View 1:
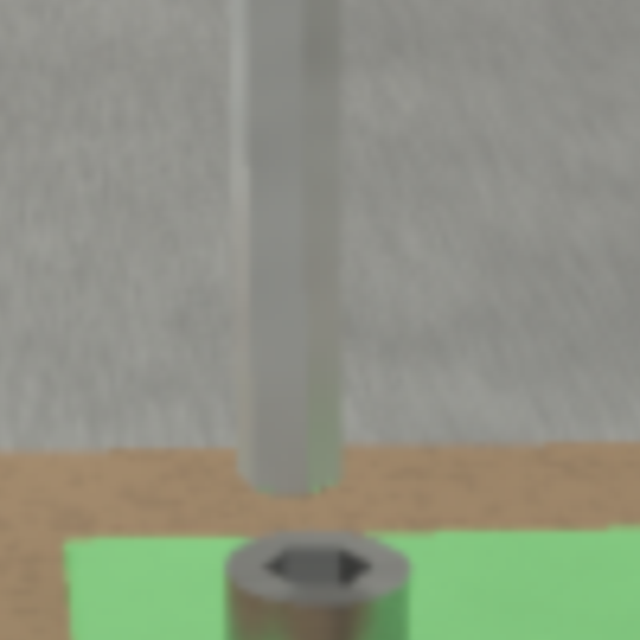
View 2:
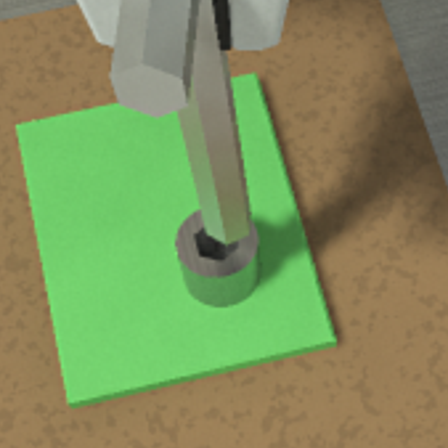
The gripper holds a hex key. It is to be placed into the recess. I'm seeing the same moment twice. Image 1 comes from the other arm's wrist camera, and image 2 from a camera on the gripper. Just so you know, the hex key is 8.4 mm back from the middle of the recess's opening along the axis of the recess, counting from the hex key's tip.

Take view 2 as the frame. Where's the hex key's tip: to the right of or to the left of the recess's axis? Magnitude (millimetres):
2.6 mm right

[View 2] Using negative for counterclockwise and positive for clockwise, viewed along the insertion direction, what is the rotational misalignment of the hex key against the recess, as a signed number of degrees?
+18°

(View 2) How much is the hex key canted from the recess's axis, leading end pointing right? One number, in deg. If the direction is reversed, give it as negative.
2

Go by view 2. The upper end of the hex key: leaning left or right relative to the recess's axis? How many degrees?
2° left

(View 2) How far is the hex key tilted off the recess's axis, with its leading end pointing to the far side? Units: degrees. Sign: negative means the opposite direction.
1

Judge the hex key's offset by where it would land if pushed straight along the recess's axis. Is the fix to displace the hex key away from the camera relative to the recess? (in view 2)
Yes
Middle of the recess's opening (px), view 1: (318, 566)
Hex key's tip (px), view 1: (290, 481)
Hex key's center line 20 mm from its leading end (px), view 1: (287, 233)
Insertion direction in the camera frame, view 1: [-0.04, 0.87, 0.49]
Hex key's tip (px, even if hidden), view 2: (229, 224)
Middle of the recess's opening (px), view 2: (216, 241)
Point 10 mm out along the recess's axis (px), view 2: (211, 209)
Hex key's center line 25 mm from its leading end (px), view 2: (211, 135)
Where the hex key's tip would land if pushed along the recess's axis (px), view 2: (232, 250)
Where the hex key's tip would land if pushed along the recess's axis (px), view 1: (288, 578)
